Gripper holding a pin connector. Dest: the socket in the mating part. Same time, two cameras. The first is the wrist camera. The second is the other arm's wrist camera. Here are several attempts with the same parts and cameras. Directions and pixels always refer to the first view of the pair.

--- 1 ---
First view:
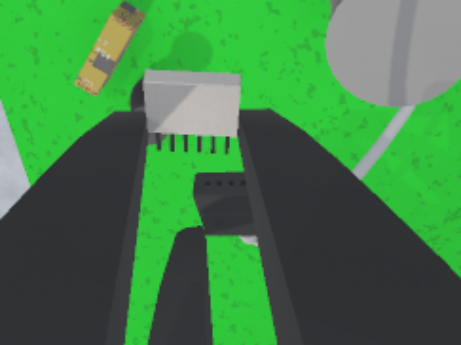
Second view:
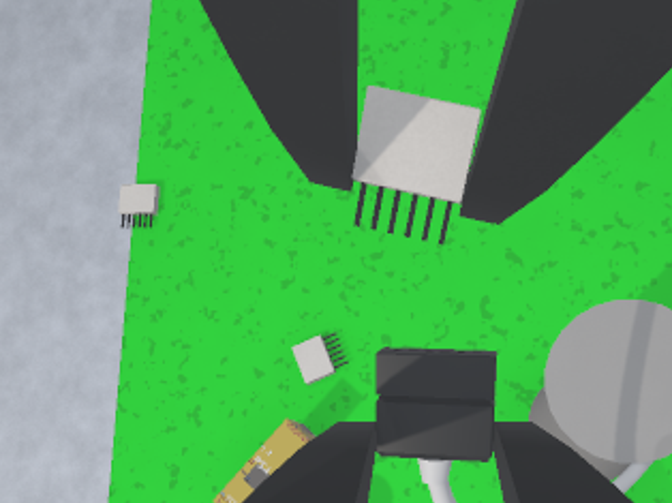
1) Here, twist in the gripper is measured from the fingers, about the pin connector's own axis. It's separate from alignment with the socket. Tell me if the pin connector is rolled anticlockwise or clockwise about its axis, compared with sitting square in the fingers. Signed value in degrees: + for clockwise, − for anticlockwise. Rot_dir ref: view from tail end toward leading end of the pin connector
6

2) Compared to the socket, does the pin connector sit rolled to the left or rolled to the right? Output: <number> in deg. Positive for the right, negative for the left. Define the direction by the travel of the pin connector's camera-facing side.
2

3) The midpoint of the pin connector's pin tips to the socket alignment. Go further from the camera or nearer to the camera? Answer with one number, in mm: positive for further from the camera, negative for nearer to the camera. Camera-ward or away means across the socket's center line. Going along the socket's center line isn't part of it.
5
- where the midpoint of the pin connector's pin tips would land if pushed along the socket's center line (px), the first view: (209, 203)
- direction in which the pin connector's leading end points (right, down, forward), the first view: [0.01, 0.70, 0.71]

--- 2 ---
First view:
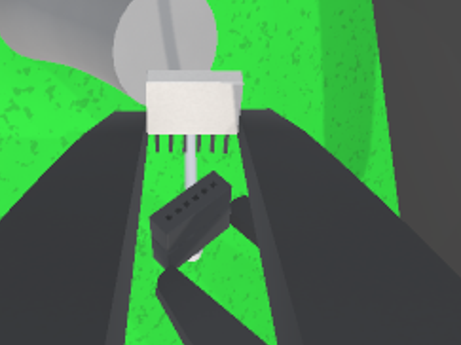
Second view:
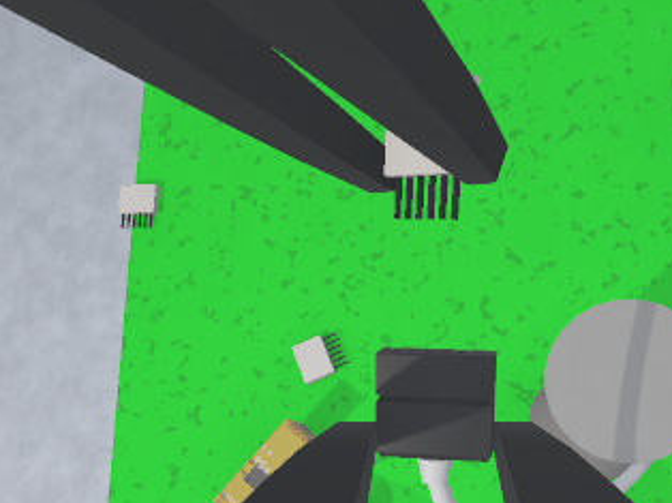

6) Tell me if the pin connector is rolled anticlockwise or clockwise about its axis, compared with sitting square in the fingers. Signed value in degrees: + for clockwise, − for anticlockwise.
0

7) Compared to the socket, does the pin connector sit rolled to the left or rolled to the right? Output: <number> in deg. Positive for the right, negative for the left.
-41

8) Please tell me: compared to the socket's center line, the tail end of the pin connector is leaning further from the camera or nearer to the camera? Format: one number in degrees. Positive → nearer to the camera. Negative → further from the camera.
-1

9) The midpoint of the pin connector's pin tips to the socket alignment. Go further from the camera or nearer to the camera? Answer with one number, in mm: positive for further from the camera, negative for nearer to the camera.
4
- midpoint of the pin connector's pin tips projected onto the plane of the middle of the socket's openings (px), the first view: (191, 212)
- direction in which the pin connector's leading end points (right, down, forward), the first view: [-0.02, 0.72, 0.70]

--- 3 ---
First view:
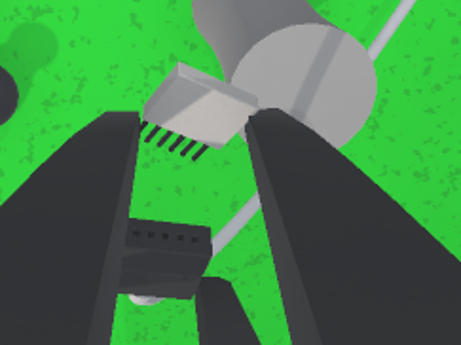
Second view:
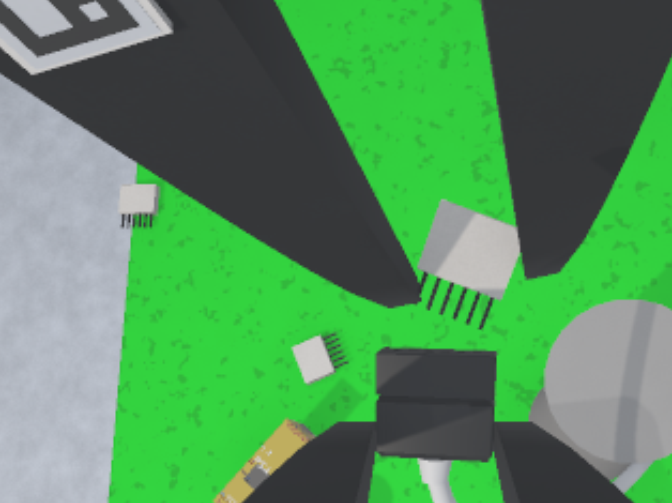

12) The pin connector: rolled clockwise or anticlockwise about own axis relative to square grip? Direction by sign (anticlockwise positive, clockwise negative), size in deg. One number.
0

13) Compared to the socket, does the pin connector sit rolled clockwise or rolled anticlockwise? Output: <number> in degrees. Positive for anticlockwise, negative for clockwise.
0

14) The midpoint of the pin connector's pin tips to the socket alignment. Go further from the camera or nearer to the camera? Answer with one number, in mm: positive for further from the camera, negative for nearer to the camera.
-22
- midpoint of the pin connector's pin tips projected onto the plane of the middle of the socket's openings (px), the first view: (160, 161)
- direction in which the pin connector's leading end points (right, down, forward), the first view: [-0.52, 0.60, 0.61]

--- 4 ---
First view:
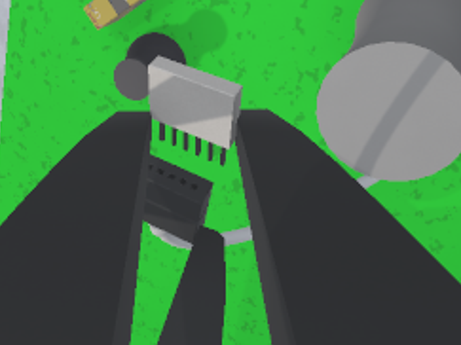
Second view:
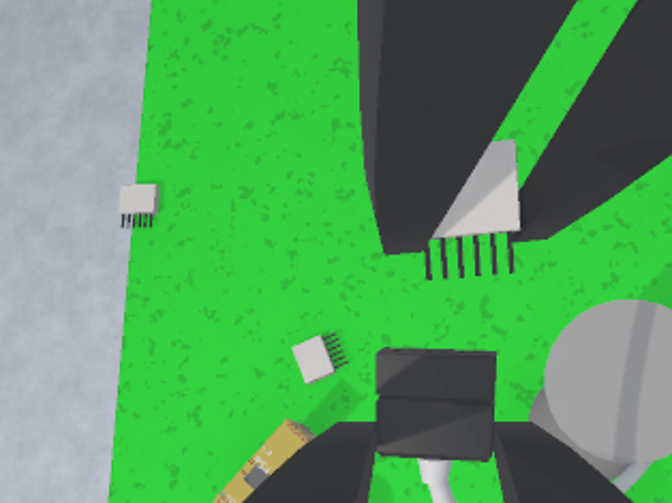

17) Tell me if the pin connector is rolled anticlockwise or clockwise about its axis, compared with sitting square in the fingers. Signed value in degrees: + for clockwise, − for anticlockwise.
29

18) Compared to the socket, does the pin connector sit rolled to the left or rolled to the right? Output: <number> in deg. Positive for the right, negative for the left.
-3

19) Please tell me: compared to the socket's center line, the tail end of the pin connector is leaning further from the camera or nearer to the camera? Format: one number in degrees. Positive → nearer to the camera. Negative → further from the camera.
-5

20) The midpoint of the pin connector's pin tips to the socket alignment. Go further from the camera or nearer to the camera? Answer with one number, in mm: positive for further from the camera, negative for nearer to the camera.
4
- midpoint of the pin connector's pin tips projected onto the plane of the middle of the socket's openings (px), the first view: (185, 187)
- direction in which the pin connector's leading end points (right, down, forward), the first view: [-0.02, 0.73, 0.68]

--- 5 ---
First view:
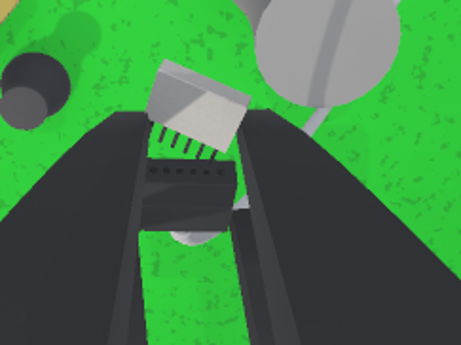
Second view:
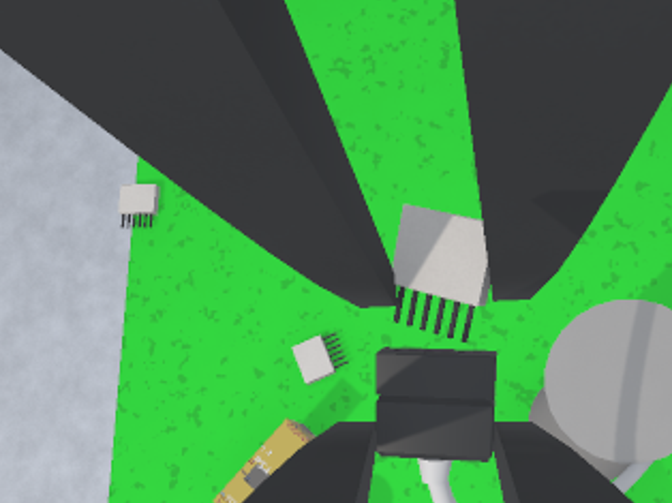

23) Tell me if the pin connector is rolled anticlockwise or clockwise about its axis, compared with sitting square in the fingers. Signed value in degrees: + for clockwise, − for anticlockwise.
20

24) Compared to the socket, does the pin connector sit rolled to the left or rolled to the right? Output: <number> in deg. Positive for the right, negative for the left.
-20

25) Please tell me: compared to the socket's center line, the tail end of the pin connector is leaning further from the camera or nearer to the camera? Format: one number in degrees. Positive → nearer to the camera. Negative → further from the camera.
2

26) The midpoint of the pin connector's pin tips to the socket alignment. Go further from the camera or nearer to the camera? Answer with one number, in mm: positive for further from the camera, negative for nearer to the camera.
-4
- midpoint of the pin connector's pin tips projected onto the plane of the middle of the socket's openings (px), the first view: (178, 158)
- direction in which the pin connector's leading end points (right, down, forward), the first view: [-0.25, 0.64, 0.73]
